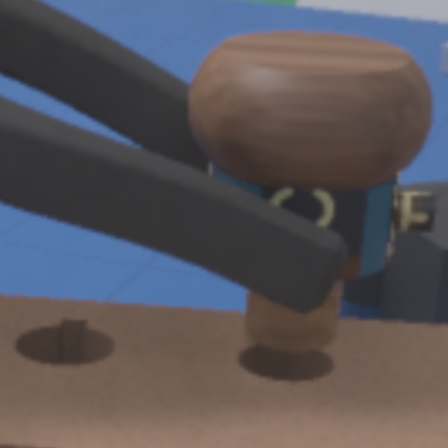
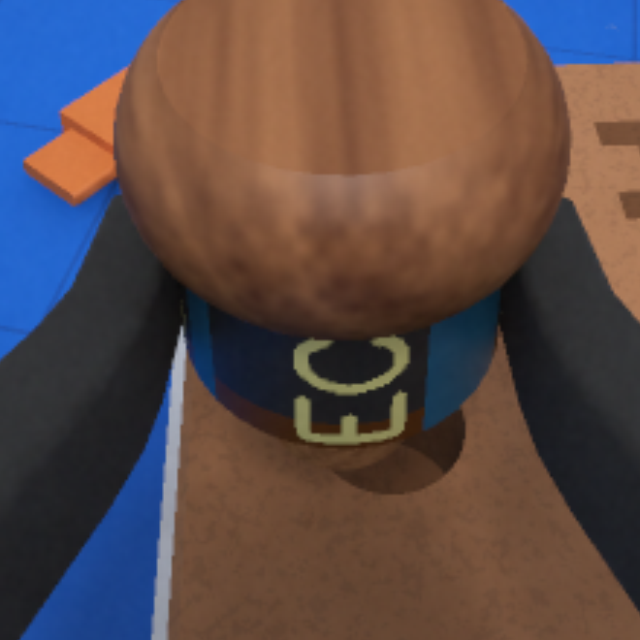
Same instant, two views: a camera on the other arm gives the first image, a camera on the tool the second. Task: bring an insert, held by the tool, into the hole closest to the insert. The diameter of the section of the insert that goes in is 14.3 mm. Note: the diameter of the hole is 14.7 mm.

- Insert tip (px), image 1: (290, 333)
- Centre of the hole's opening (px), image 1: (286, 361)
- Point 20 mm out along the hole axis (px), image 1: (296, 236)
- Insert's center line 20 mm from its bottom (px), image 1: (301, 209)
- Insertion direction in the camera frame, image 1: [-0.04, 0.89, 0.45]
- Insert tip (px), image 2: (340, 405)
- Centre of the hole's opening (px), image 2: (388, 424)
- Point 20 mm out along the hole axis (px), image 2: (394, 284)
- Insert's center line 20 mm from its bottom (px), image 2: (340, 261)
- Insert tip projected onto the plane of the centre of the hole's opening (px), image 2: (340, 422)
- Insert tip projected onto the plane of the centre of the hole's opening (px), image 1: (289, 349)
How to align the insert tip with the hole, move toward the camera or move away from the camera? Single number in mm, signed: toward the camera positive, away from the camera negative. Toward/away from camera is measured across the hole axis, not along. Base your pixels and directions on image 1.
+4.6
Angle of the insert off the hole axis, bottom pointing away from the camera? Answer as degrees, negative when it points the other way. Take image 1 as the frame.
0
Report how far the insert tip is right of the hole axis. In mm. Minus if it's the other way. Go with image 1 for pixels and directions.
+0.3
